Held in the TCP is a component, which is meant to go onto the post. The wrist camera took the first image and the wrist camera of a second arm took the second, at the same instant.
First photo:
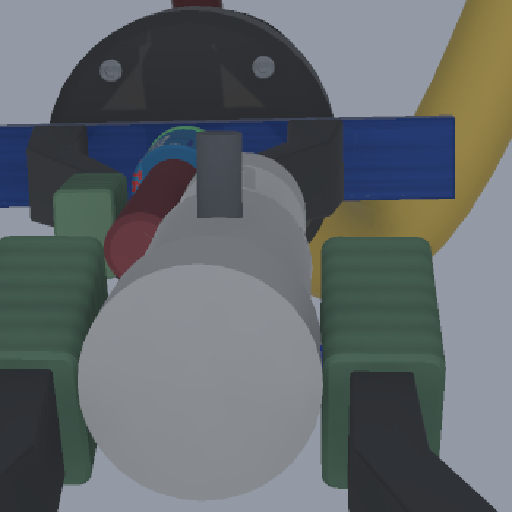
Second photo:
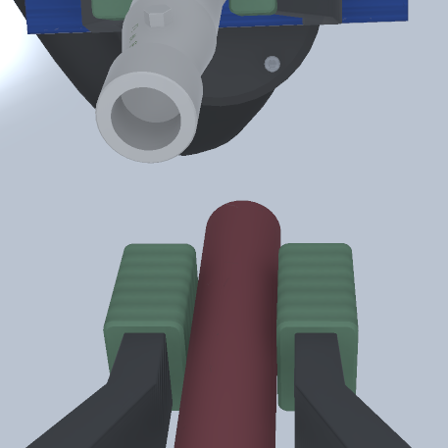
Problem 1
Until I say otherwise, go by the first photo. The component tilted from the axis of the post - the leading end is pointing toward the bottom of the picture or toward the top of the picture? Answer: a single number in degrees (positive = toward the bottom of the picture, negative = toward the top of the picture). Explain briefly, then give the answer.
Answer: Leading end at (243, 213)
50 mm back along its center line: (222, 295)
If it were straight, that would be at (223, 299)
The difference has a component of 4.5 px toward the top of the picture
At about 9.0 px/mm, that's 4.5 / 9.0 = 0.5 mm
Its rear end leans asin(0.5 / 50) = 1° that way, so its leading end points toward the bottom of the picture
Answer: 1
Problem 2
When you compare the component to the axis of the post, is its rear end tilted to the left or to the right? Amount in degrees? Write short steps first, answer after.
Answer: Leading end at (243, 213)
50 mm back along its center line: (222, 295)
If it were straight, that would be at (223, 299)
The difference has a component of 0.5 px to the left
At about 9.25 px/mm, that's 0.5 / 9.25 = 0.1 mm
Its rear end leans asin(0.1 / 50) = 0° that way
Answer: 0°
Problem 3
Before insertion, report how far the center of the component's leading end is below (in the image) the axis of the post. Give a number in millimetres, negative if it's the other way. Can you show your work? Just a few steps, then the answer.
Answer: Leading end at (243, 213), post at (140, 250)
Gap along the axis ≈ 20.0 mm
Pushed straight on, it lands at (249, 189)
Its miss has a component of 62.0 px toward the top of the picture
Scale that way ≈ 6.25 px/mm
Offset = 62.0 / 6.25 = 9.9 mm
Answer: -9.9
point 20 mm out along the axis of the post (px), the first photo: (124, 279)
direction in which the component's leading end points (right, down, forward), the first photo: [0.05, -0.19, 0.98]
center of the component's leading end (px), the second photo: (145, 119)
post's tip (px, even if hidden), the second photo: (243, 228)
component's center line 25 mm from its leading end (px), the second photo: (162, 59)
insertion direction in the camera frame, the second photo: [-0.04, 0.56, -0.82]
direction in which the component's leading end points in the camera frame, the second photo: [-0.04, 0.57, -0.82]
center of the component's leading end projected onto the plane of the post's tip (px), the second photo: (129, 178)
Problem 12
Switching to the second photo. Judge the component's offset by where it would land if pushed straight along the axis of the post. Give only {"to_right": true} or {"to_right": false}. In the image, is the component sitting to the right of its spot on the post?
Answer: {"to_right": false}
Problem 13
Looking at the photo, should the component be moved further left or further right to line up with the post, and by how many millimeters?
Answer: Further right, 19.1 mm
